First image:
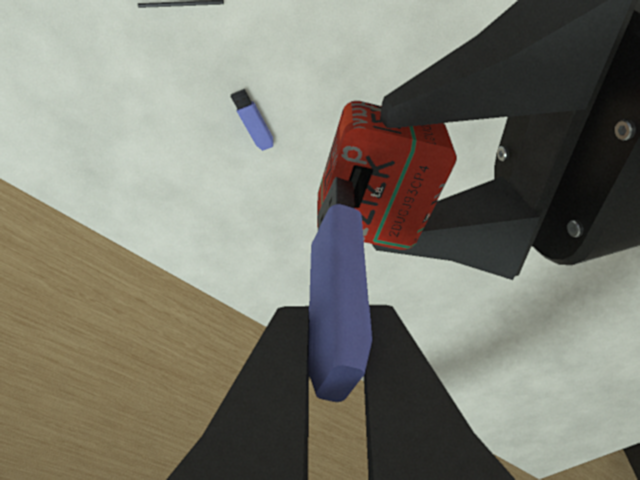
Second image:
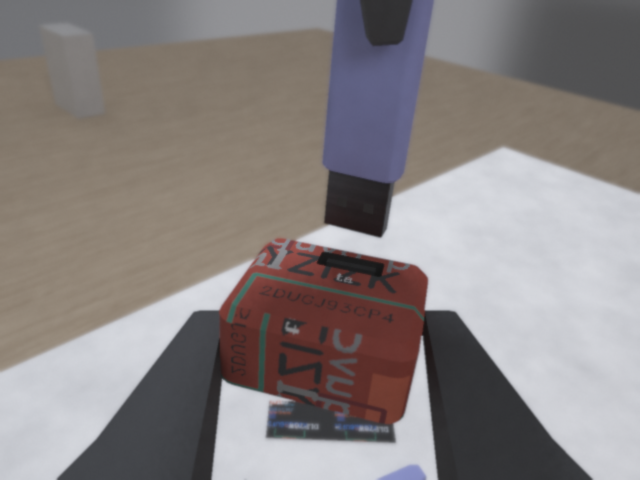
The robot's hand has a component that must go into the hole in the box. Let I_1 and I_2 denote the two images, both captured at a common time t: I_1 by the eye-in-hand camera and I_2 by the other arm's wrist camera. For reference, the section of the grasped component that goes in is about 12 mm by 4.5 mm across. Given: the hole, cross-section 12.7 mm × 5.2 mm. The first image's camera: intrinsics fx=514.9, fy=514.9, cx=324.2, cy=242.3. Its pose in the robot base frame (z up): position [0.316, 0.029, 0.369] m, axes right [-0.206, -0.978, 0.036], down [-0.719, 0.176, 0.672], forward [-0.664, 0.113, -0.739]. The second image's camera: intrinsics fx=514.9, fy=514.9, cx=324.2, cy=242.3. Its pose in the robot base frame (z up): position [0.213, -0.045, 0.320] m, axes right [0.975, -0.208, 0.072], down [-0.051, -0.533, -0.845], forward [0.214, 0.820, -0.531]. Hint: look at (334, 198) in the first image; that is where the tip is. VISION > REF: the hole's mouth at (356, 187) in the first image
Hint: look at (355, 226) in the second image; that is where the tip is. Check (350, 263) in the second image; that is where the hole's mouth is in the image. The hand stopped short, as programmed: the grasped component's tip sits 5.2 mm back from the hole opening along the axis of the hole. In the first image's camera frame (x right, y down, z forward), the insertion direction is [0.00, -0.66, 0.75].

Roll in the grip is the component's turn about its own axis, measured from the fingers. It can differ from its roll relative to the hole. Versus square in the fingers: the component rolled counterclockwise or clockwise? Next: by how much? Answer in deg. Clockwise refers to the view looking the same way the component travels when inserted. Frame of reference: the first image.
clockwise, 22.9°
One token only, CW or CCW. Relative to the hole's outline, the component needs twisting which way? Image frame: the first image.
CCW
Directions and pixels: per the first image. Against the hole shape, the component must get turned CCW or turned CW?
CCW
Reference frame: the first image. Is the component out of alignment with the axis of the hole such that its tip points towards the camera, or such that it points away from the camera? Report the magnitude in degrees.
0.0°
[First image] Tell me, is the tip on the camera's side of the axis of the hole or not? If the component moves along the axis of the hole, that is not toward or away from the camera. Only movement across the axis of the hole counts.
yes
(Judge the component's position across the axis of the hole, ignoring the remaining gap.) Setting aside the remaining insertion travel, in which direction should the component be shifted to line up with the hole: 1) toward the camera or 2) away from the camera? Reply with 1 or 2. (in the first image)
2
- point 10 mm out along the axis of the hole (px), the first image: (358, 212)
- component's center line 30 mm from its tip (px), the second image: (375, 70)
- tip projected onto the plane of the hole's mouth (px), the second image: (352, 249)
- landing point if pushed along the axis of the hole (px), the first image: (334, 185)
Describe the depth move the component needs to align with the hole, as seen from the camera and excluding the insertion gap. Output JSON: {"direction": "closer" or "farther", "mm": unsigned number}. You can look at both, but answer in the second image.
{"direction": "closer", "mm": 5.5}
